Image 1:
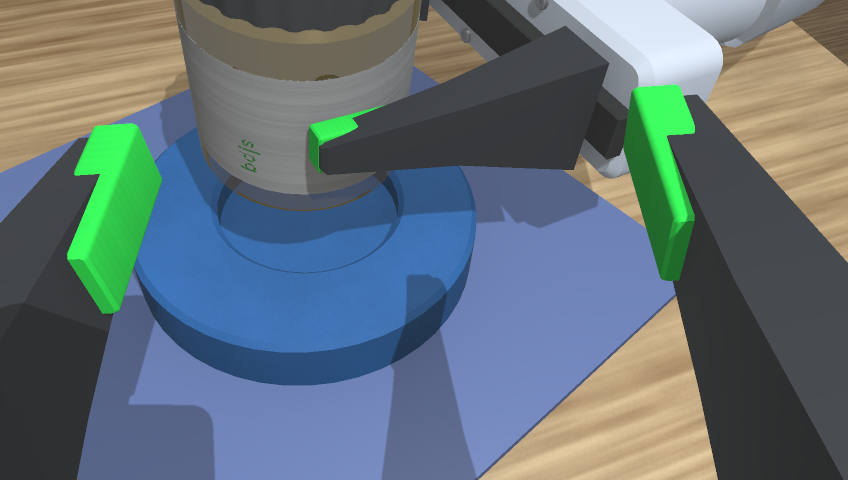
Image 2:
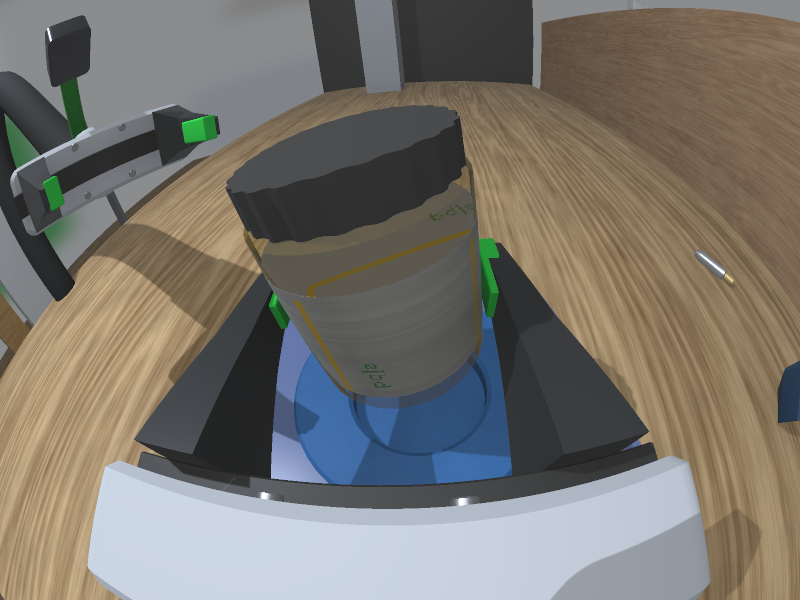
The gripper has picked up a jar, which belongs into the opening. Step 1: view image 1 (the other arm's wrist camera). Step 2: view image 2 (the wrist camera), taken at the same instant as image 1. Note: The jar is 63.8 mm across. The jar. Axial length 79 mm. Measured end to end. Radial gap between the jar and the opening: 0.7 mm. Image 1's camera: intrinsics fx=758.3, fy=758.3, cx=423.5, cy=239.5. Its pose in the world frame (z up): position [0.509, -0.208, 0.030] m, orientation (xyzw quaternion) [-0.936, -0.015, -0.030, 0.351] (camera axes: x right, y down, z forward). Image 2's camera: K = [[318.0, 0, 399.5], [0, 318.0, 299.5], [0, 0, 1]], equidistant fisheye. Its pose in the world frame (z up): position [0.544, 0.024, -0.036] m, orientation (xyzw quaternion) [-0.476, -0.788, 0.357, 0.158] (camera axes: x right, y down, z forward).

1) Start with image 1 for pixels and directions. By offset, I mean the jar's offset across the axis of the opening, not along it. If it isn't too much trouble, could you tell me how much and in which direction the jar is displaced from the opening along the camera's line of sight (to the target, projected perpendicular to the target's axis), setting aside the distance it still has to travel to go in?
6.1 mm toward the camera
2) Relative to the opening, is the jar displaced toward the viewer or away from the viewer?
Toward the viewer
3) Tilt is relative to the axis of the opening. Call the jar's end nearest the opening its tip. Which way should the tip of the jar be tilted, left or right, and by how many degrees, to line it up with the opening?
Right, 1.8 degrees
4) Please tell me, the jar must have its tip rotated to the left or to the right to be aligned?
To the right.
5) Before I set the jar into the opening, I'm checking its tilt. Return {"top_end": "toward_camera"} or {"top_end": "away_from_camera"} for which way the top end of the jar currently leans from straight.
{"top_end": "toward_camera"}
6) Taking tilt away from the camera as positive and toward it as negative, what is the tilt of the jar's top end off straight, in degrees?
-6.3°
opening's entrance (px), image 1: (308, 198)
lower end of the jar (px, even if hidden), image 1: (303, 135)
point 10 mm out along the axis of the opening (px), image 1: (307, 178)
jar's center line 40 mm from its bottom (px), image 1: (300, 37)
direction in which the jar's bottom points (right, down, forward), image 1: [-0.11, 0.57, 0.81]
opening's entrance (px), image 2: (419, 387)
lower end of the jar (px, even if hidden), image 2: (401, 338)
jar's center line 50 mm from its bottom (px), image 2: (366, 230)
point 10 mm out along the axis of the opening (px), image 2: (418, 376)
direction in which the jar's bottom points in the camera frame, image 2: [0.20, 0.71, 0.68]
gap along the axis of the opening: 35.2 mm
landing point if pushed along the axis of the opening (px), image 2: (407, 383)
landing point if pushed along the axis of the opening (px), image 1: (308, 210)
